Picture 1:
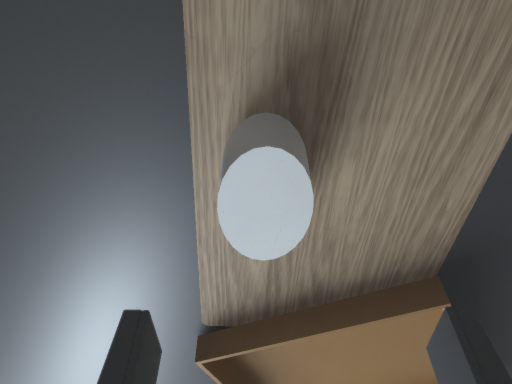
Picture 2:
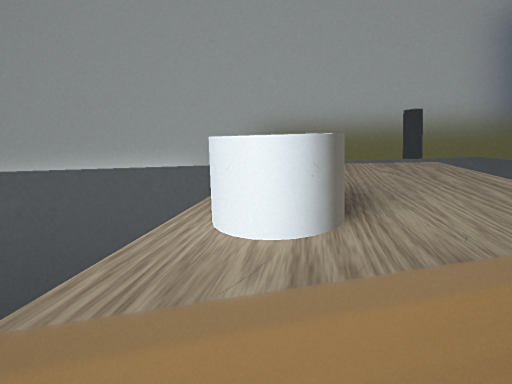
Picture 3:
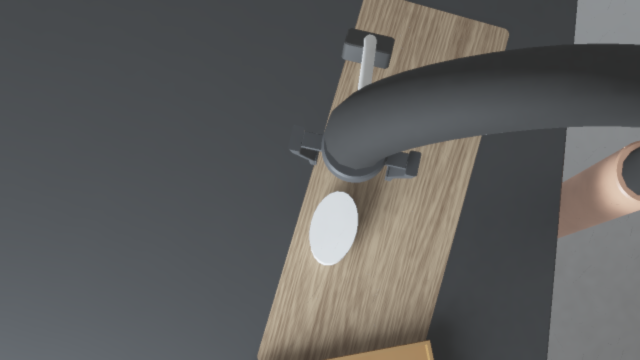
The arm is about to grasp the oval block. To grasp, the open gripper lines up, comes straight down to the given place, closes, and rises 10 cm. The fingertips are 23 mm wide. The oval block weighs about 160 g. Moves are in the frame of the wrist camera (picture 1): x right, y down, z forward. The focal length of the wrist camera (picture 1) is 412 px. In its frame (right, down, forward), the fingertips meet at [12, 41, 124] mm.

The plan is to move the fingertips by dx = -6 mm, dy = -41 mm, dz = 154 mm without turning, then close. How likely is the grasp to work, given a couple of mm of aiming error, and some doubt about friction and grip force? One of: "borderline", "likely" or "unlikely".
likely

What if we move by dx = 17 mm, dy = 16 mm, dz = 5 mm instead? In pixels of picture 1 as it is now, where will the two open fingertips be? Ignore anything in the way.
[213, 375] and [481, 372]

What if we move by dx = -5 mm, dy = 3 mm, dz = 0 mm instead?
[138, 340] and [416, 336]

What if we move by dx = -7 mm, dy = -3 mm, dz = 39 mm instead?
[161, 291] and [373, 288]

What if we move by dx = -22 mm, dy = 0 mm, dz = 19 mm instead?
[106, 312] and [346, 309]

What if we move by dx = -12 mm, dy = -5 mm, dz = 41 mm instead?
[150, 284] and [359, 281]

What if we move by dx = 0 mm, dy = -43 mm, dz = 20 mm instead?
[170, 190] and [409, 186]
